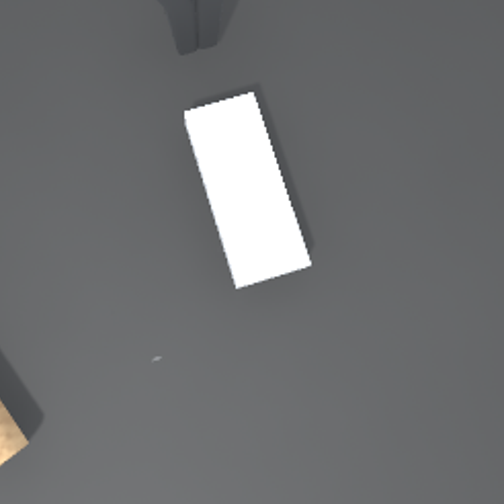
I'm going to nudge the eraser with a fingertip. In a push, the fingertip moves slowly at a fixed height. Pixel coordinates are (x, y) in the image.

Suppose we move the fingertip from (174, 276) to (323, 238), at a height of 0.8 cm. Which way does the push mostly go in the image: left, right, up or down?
right

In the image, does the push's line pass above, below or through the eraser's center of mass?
Below it

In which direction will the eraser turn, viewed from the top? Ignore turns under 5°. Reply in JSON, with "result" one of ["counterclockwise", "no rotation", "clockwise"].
{"result": "counterclockwise"}
